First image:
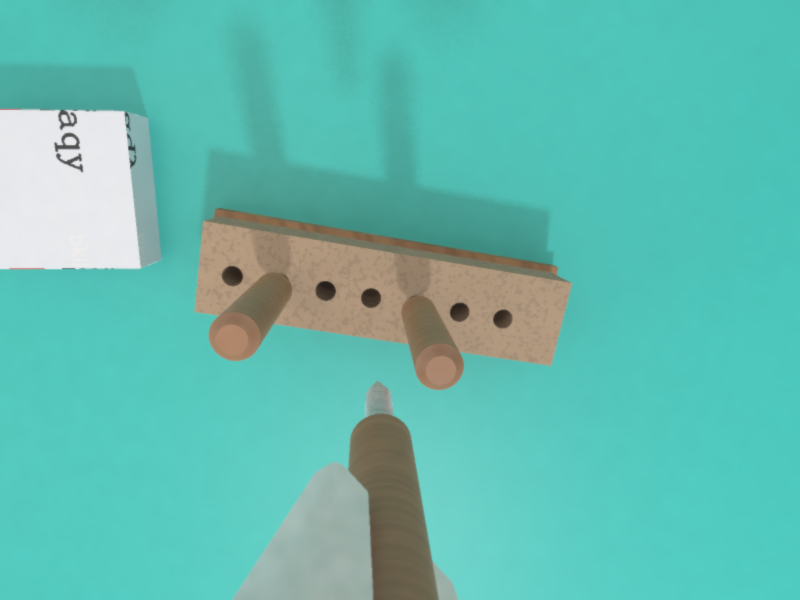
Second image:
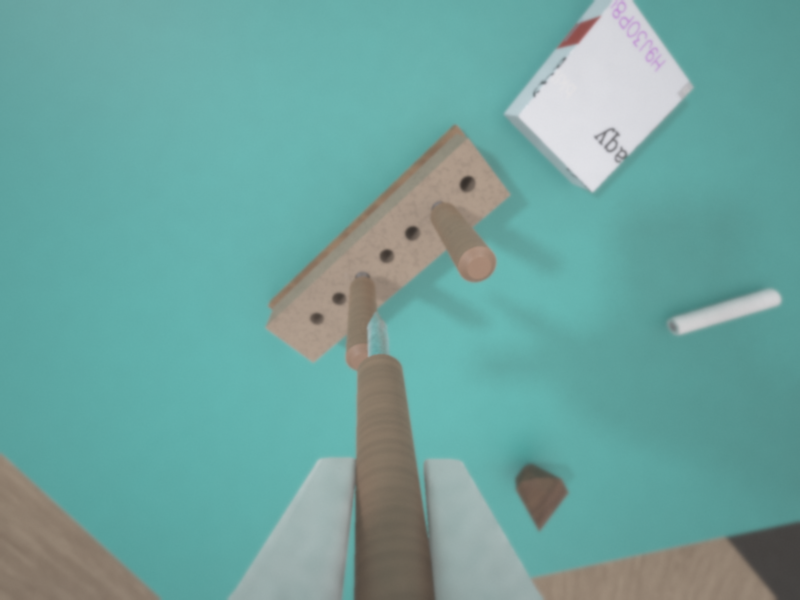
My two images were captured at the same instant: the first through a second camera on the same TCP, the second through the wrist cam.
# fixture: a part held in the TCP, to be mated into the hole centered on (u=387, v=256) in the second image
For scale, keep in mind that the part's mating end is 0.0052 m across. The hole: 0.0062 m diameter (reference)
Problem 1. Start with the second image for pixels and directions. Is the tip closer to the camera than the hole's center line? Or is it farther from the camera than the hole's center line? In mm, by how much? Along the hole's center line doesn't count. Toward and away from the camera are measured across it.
3.9 mm closer
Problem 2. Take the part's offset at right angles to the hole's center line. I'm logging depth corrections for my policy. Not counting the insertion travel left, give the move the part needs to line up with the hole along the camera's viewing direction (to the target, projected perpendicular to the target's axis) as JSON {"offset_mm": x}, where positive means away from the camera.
{"offset_mm": 3.9}
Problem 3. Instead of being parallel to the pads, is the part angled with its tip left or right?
Left
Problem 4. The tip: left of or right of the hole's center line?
Left
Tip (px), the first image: (377, 382)
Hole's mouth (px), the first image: (371, 298)
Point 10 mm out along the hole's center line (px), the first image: (371, 305)
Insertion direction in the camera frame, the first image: [-0.06, -0.22, 0.97]
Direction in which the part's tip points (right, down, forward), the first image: [-0.06, -0.22, 0.97]
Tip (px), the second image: (376, 313)
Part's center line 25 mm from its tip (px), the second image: (379, 370)
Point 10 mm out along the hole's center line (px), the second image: (388, 266)
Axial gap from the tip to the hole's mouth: 50.6 mm
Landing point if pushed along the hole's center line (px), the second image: (371, 248)
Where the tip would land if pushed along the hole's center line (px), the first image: (374, 320)
